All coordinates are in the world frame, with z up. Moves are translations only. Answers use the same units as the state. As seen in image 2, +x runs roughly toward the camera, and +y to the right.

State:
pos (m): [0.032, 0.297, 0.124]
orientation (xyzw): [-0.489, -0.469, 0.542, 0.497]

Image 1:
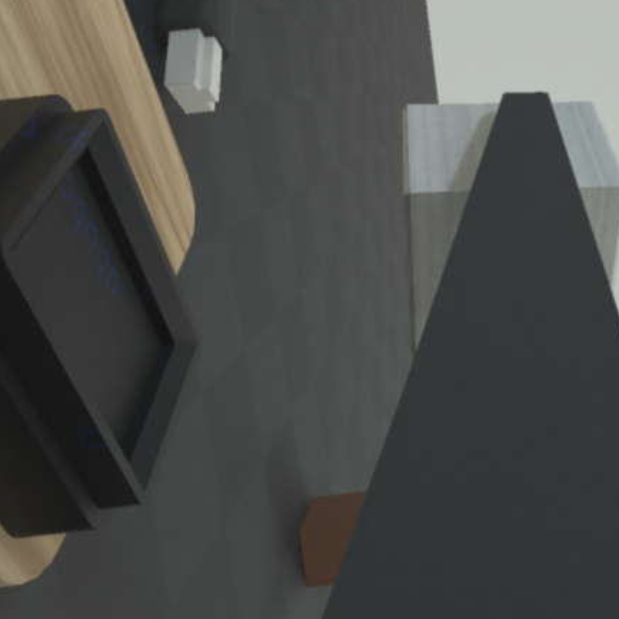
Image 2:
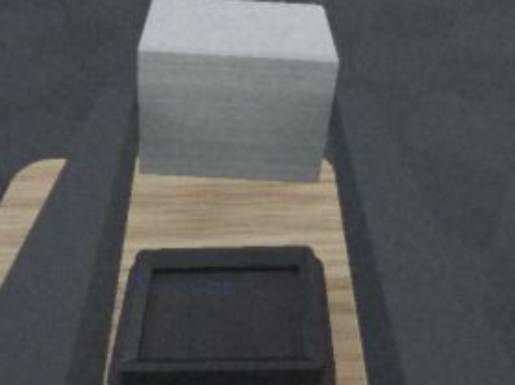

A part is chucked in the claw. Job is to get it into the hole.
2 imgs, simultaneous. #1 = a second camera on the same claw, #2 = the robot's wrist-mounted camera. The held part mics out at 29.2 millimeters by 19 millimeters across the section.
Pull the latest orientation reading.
[-0.489, -0.469, 0.542, 0.497]
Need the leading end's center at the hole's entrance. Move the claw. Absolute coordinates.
[0.041, 0.294, 0.094]
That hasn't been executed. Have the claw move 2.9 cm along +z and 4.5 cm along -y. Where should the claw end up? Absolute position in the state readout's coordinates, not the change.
[0.032, 0.252, 0.153]
